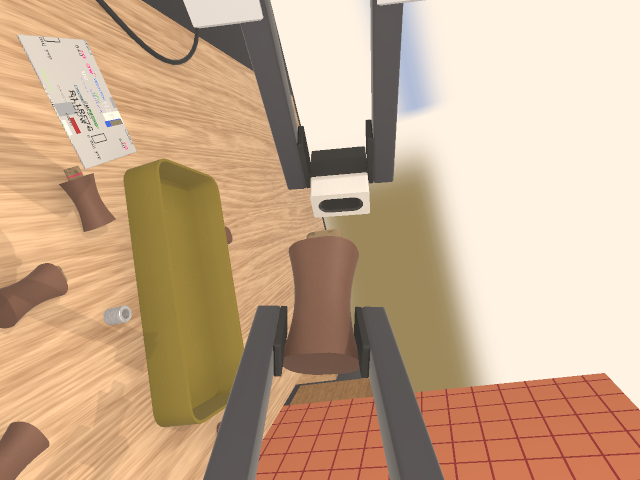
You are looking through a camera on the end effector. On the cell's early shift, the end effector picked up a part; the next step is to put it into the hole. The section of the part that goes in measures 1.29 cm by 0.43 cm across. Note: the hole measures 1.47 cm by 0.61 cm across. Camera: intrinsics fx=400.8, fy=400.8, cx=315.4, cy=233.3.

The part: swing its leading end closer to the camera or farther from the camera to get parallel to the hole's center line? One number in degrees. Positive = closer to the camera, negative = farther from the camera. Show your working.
If it were straight, the part would be seen about 54° from end-on
It's seen about 56° from end-on
Its rear end leans 56 - 54 = 2° farther from the camera, so its leading end points closer to the camera
Final answer: -2

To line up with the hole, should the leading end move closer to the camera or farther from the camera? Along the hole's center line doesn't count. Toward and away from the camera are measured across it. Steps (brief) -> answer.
Leading end at (324, 233), hole at (340, 205)
Gap along the axis ≈ 11.0 mm
Pushed straight in, it lands at (324, 209)
Its miss has a component of 3.9 px farther from the camera
Scale that way ≈ 1.75 px/mm
Offset = 3.9 / 1.75 = 2.2 mm
Final answer: closer

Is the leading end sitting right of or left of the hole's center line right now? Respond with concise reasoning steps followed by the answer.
Leading end at (324, 233), hole at (340, 205)
Gap along the axis ≈ 11.0 mm
Pushed straight in, it lands at (324, 209)
Its miss has a component of 16.4 px left
Scale that way ≈ 2.74 px/mm
Offset = 16.4 / 2.74 = 6.0 mm
Final answer: left

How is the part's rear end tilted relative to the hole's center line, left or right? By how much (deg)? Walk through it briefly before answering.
Leading end at (324, 233)
30 mm back along its center line: (322, 314)
If it were straight, that would be at (324, 312)
The difference has a component of 2.5 px left
At about 3.24 px/mm, that's 2.5 / 3.24 = 0.8 mm
Its rear end leans asin(0.8 / 30) = 2° that way, so its leading end points right
Final answer: left, 2°

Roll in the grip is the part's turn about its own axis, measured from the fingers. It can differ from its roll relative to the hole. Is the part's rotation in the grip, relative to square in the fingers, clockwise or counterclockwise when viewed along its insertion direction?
Counterclockwise

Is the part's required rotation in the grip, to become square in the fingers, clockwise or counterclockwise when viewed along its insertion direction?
Clockwise

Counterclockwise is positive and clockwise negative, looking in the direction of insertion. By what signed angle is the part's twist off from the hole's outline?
+10°
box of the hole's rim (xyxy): [320, 198, 361, 211]
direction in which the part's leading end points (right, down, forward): [0.03, -0.83, 0.56]
